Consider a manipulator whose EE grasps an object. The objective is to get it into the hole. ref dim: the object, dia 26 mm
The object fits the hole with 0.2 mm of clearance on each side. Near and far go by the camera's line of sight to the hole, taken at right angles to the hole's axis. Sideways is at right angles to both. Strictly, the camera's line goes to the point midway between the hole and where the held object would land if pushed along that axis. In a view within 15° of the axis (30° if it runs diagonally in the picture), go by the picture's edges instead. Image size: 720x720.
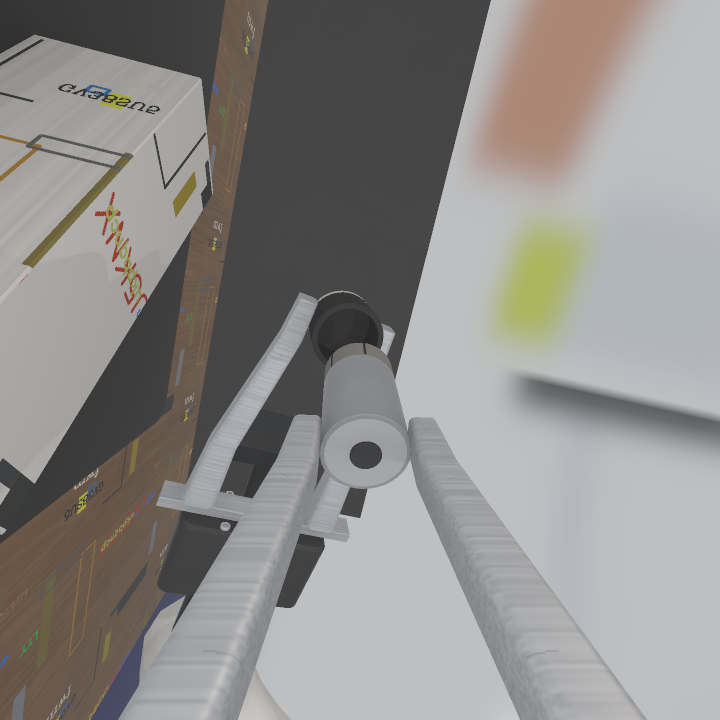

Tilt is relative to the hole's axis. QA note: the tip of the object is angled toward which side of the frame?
Right
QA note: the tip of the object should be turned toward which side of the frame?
Left
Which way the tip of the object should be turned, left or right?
It should be turned to the left.
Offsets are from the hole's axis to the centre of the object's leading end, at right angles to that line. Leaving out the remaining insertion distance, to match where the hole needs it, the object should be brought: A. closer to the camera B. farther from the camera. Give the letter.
A
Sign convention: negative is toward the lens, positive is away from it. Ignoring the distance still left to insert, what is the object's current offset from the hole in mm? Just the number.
5.9
